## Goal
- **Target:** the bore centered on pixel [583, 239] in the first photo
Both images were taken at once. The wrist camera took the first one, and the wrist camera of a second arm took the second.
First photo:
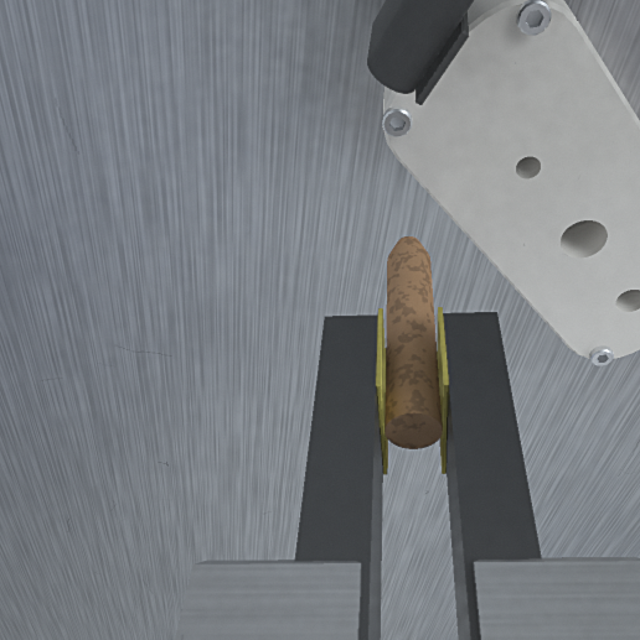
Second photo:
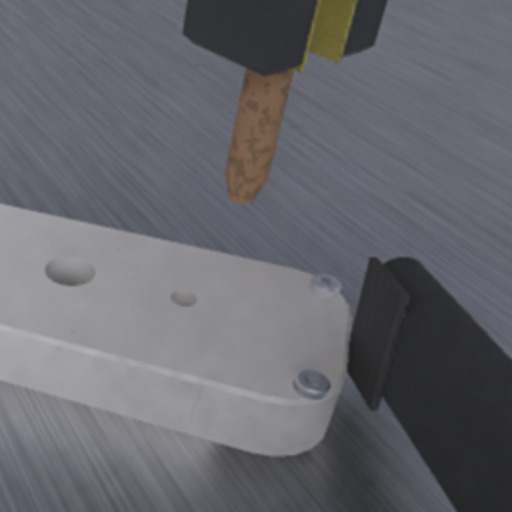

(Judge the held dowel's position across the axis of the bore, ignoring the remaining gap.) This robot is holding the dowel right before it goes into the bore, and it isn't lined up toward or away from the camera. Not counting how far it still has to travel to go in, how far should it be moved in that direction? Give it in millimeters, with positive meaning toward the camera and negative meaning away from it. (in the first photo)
-14.6 mm
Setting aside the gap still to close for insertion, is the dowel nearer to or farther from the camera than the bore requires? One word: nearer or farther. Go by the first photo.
nearer
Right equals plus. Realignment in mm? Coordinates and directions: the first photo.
35.9 mm
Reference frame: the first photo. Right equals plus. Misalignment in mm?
-35.9 mm
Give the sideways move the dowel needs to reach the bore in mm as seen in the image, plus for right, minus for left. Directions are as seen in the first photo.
+35.9 mm
